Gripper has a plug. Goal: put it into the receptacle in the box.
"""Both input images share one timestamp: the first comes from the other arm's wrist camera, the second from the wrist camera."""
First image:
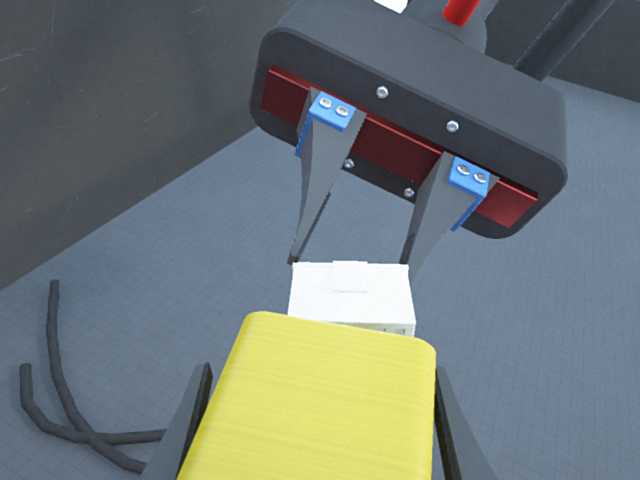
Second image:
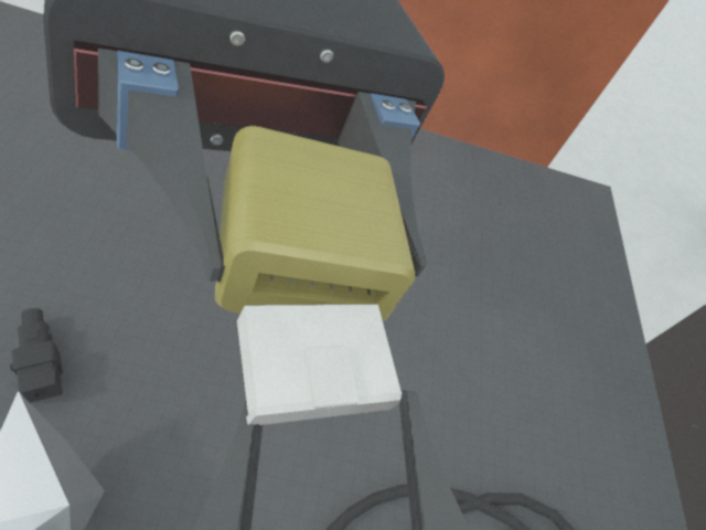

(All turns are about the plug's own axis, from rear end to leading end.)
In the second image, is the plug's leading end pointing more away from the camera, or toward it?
Away

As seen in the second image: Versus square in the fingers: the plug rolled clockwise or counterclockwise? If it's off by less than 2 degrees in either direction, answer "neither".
Clockwise
